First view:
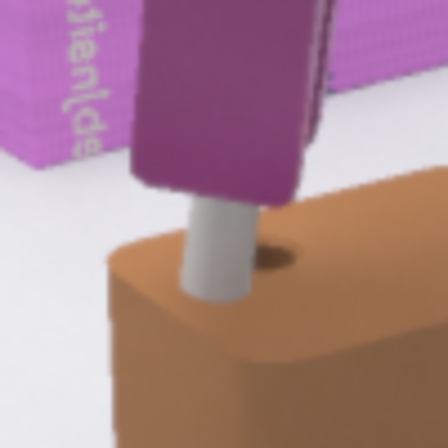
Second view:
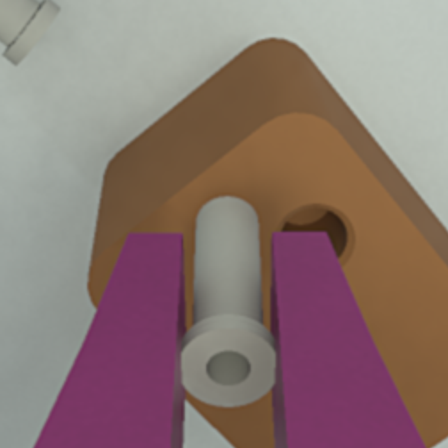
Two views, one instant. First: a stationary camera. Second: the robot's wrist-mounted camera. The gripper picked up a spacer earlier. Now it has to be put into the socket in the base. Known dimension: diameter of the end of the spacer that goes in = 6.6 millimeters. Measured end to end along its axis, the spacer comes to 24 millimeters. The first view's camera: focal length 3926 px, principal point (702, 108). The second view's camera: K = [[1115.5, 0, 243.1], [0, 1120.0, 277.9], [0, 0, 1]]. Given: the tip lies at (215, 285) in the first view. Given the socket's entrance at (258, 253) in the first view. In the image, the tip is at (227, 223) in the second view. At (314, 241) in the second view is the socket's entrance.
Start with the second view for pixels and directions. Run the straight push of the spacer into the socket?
Not yet. Swing the spacer's tail end 4° right and 8° towards the camera, pivoting on its tip. Shift the spacer 8.8 mm right and 4.4 mm away from the camera. Then guide it straight in.
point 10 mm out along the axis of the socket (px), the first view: (256, 158)
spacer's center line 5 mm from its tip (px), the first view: (221, 239)
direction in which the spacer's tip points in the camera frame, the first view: [-0.16, 0.90, 0.40]
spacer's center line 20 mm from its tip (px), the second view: (228, 338)
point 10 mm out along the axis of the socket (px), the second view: (325, 283)
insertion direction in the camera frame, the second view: [-0.06, -0.44, 0.89]
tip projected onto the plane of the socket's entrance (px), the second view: (227, 221)
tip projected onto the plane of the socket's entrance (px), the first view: (215, 291)

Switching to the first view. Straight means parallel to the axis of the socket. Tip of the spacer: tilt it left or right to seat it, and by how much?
Right by 8°

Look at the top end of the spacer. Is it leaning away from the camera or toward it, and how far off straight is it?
Toward the camera, 4 degrees

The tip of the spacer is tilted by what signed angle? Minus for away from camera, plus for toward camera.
-4°
